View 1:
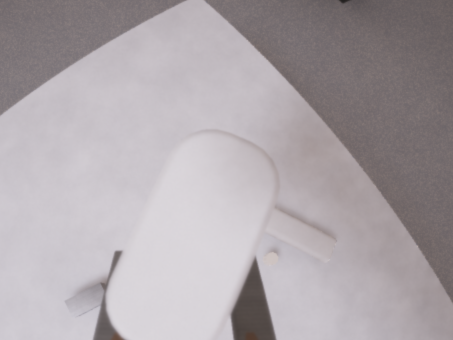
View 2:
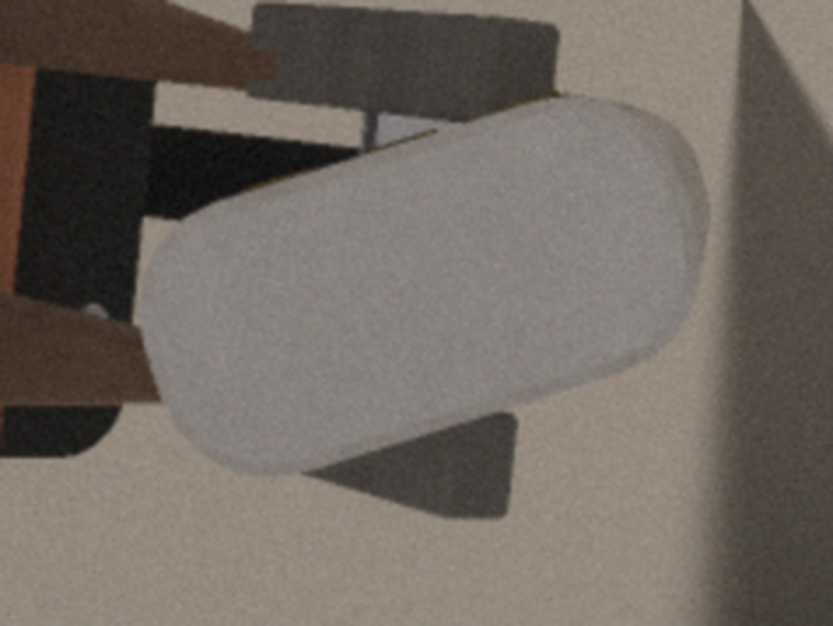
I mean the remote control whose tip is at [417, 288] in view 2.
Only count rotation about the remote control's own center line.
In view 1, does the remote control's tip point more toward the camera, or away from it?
Away

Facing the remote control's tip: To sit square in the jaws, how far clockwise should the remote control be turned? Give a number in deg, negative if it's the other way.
24

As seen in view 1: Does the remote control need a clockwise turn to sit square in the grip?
No

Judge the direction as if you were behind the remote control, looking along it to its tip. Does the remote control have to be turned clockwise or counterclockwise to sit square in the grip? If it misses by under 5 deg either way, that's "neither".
Counterclockwise
